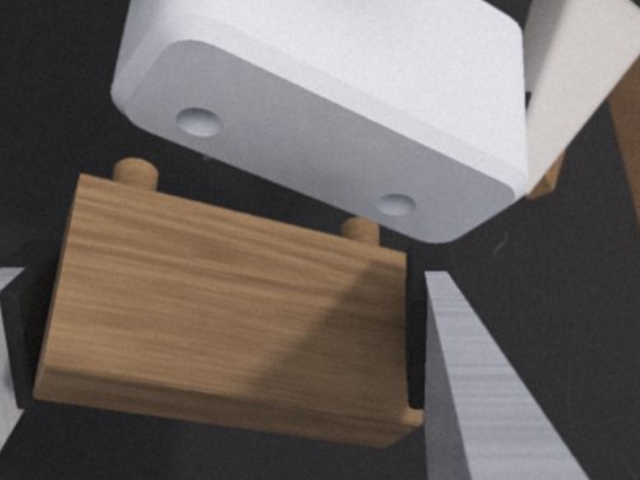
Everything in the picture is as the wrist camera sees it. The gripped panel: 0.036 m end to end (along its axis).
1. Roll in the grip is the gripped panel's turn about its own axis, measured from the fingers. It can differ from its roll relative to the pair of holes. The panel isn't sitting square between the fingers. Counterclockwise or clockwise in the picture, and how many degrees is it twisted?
Clockwise, 25°
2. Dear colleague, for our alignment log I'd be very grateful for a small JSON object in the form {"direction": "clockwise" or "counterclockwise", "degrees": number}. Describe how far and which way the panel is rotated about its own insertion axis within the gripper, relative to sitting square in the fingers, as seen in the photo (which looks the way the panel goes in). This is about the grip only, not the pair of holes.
{"direction": "clockwise", "degrees": 25}
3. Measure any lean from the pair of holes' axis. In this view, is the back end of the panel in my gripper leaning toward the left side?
No
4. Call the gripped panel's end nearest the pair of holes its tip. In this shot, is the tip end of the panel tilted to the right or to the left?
It's tilted to the left.
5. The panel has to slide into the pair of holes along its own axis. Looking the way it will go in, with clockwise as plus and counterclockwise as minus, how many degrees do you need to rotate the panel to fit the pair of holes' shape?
+10°
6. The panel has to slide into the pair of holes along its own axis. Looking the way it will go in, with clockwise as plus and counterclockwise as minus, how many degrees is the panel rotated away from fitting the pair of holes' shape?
-10°
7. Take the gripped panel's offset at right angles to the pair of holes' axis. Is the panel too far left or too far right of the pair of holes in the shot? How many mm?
Left, 7 mm
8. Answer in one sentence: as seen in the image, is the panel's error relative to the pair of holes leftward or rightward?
Its error is leftward.
